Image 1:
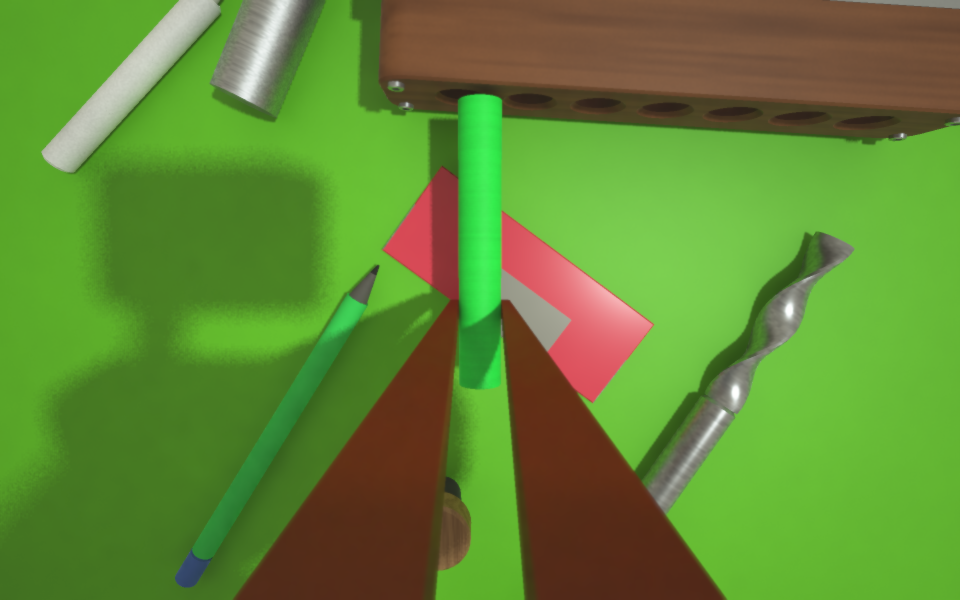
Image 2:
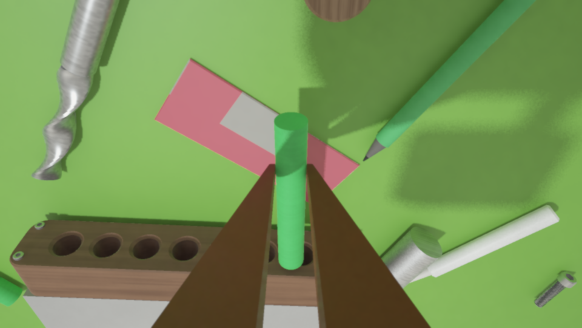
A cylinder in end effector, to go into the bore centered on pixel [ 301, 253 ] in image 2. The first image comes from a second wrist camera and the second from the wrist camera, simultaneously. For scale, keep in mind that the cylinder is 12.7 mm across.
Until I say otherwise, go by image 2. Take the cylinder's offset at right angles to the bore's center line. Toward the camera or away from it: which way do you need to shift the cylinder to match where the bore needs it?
Away
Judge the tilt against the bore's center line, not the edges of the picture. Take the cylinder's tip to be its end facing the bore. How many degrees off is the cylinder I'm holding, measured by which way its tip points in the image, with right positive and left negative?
3°
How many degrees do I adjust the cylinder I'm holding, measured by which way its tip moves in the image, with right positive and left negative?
-3°
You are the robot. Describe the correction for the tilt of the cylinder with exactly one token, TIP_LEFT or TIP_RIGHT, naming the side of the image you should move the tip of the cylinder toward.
TIP_LEFT
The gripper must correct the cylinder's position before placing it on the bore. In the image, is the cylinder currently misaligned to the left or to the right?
To the left
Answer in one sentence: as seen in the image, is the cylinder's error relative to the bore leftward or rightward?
Its error is leftward.
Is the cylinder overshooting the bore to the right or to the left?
left
